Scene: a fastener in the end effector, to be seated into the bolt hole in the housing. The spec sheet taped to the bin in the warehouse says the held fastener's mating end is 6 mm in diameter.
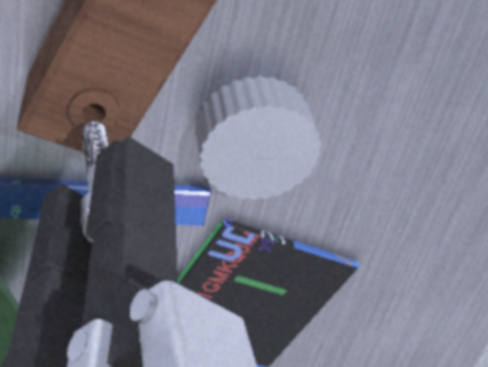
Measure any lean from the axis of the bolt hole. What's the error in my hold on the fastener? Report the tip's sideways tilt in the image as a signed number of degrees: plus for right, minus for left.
-6°
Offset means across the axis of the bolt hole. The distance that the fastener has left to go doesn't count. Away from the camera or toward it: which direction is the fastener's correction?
Toward the camera.
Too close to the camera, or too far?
Too far.
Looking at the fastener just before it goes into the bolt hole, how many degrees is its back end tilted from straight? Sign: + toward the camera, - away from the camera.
+9°
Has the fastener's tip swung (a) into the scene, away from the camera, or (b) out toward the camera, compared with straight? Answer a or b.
a
